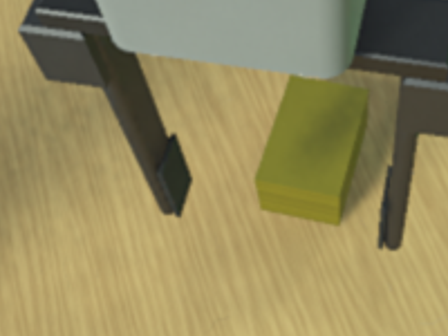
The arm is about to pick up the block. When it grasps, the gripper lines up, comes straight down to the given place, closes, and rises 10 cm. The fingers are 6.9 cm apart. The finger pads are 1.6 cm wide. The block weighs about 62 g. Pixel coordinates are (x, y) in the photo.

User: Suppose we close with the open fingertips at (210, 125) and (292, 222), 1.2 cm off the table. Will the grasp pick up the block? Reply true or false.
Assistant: false
